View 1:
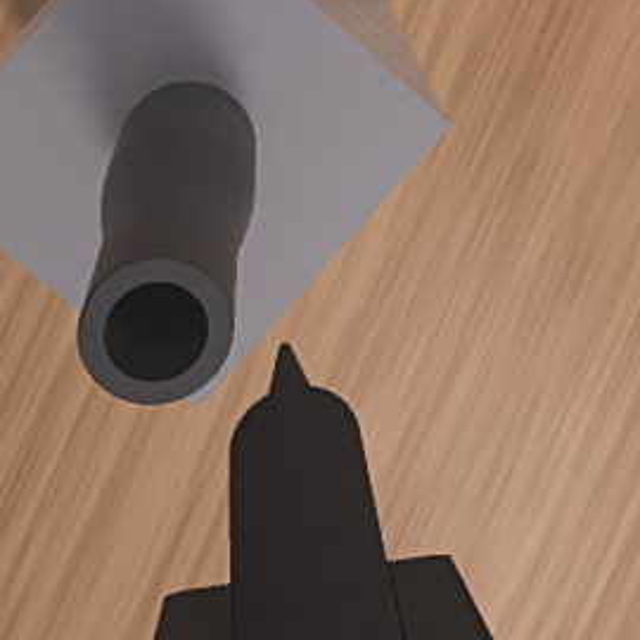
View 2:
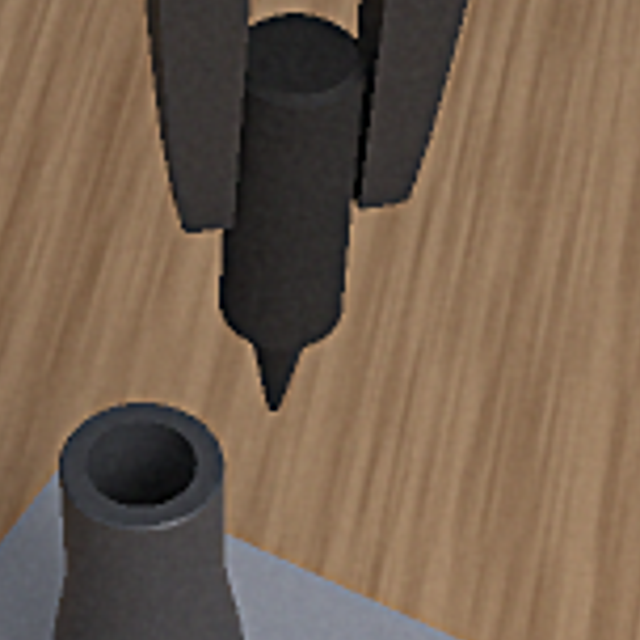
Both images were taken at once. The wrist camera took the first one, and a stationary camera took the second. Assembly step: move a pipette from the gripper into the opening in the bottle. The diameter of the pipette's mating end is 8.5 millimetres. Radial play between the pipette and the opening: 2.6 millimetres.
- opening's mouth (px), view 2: (141, 463)
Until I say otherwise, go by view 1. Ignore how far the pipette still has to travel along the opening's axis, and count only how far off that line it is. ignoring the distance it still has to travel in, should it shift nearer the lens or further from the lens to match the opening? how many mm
further from the lens, 1.4 mm
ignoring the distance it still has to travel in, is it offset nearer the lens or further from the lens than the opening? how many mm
nearer the lens, 1.4 mm
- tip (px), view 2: (273, 405)
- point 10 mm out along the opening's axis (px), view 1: (148, 381)
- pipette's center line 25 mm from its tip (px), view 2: (283, 261)
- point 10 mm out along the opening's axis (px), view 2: (139, 409)
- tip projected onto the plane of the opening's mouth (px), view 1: (283, 320)
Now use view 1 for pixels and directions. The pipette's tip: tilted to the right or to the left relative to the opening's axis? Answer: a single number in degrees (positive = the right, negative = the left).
-2
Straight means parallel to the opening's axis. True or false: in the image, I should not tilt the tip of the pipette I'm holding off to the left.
True
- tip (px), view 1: (284, 348)
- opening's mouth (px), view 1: (156, 332)
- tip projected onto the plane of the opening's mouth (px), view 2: (273, 438)
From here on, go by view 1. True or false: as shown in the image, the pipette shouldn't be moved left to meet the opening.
False
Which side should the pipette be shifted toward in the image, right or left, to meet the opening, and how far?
Left, 16.7 mm
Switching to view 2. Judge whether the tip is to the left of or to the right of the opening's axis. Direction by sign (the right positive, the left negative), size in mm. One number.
16.3
